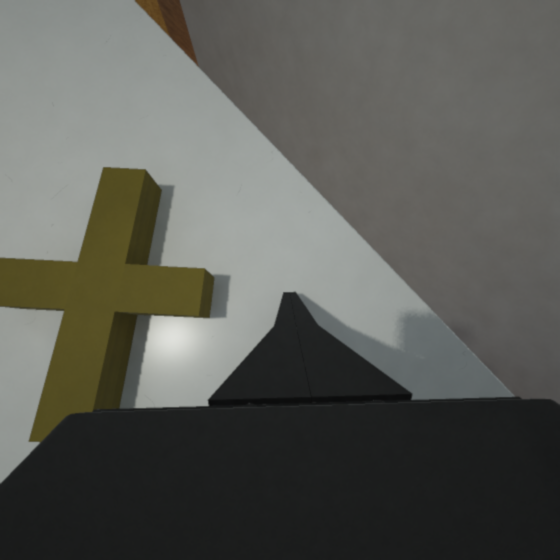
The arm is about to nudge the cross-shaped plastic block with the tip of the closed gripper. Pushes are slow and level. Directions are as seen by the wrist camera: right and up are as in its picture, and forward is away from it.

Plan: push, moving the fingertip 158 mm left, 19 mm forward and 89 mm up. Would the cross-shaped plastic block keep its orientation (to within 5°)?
No.
